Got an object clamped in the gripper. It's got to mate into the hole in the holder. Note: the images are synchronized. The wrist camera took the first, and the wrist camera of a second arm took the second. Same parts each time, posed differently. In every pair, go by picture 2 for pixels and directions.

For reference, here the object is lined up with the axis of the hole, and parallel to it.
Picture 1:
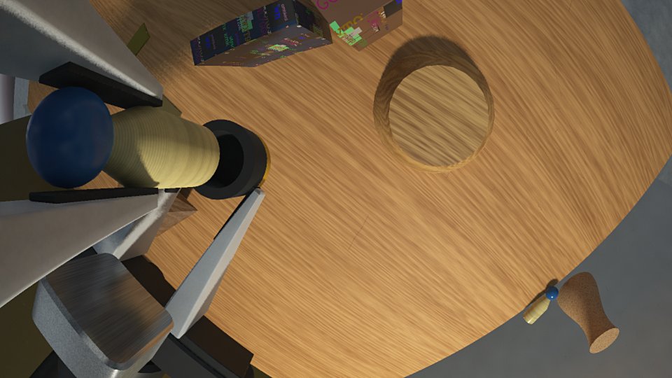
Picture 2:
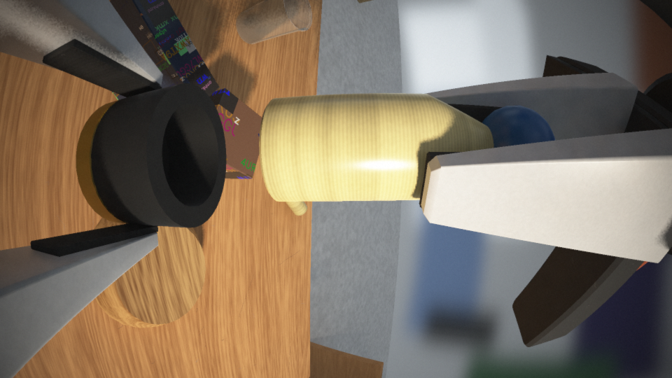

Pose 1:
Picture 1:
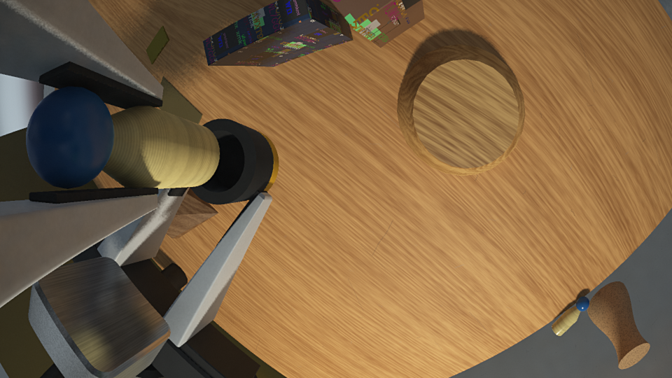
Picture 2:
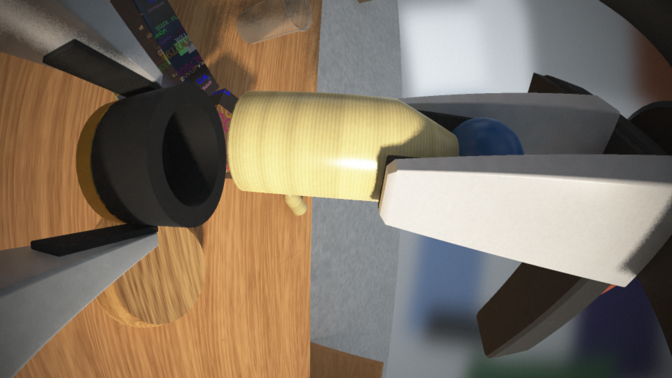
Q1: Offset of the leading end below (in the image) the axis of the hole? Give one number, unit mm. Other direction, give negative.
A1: -2.1
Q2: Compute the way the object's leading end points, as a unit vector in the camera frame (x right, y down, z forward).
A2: [-1.00, -0.08, 0.02]
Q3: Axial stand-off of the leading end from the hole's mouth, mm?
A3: 12.3 mm

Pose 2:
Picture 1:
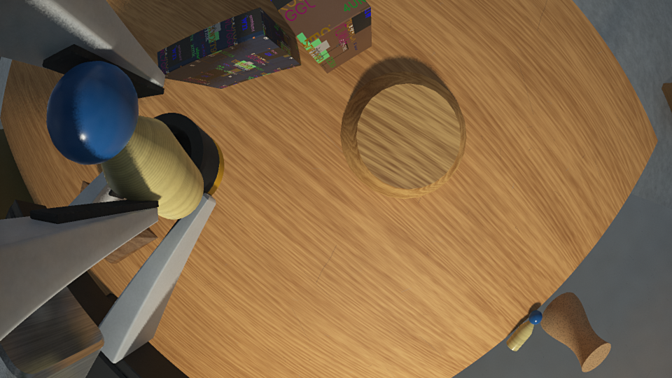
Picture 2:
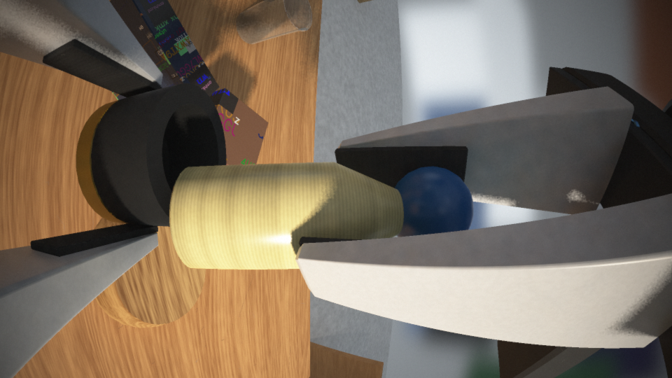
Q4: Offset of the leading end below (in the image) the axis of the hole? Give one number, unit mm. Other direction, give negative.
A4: 12.5
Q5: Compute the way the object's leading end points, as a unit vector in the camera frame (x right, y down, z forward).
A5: [-0.99, 0.03, -0.11]
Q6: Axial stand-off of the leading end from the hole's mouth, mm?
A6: 1.9 mm

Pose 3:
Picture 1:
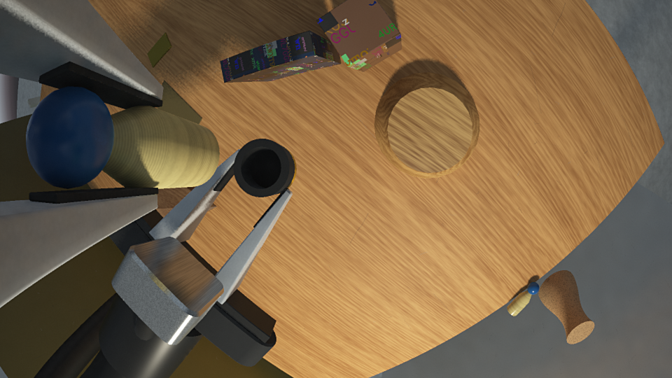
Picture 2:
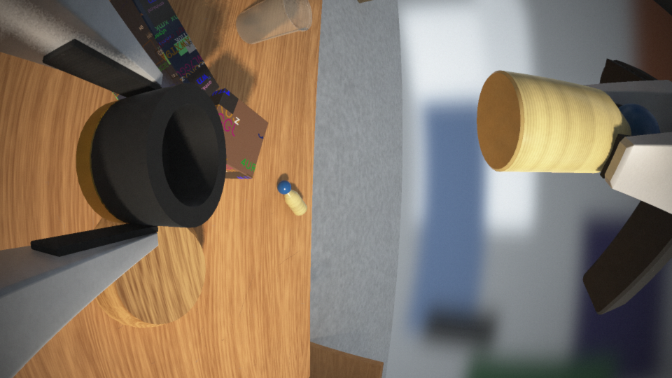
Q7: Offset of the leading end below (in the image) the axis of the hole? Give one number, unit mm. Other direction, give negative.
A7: -5.3
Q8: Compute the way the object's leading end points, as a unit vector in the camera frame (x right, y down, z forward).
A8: [-1.00, 0.01, 0.09]
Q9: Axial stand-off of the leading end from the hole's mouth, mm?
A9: 60.3 mm

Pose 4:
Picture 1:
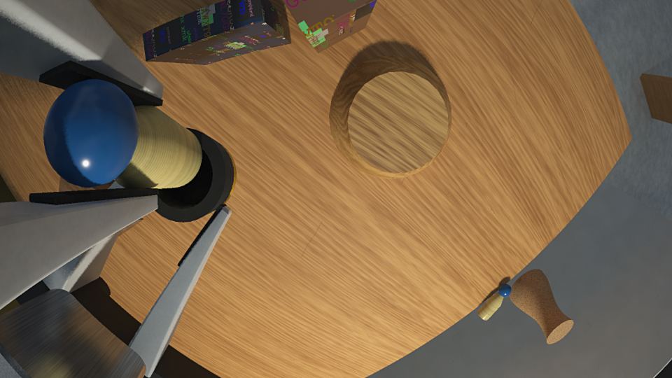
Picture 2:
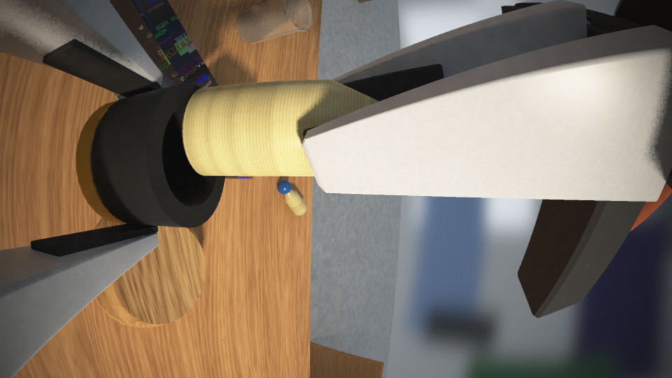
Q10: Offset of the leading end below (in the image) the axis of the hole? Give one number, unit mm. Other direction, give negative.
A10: -4.8
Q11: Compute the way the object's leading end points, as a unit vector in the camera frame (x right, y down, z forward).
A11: [-1.00, -0.02, 0.05]
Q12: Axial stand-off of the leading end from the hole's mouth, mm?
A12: 0.6 mm

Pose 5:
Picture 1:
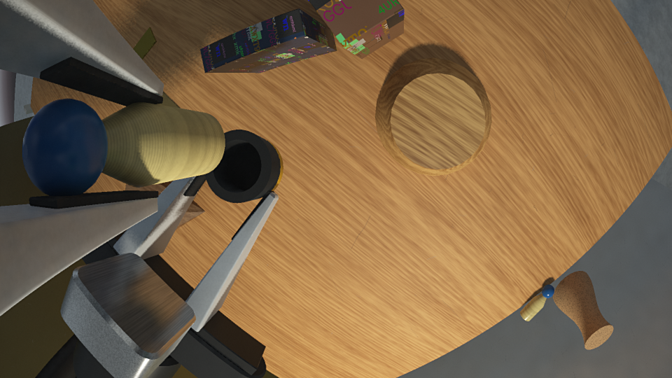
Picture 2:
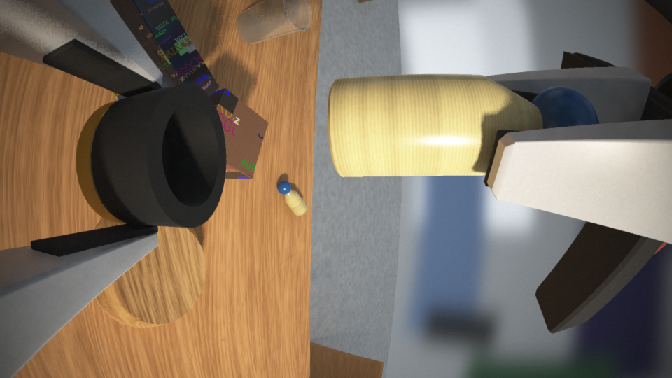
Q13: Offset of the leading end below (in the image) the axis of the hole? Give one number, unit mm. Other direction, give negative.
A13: -3.7
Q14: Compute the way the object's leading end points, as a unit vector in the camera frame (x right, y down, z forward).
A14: [-0.97, 0.01, 0.23]
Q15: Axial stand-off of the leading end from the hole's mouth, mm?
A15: 30.2 mm
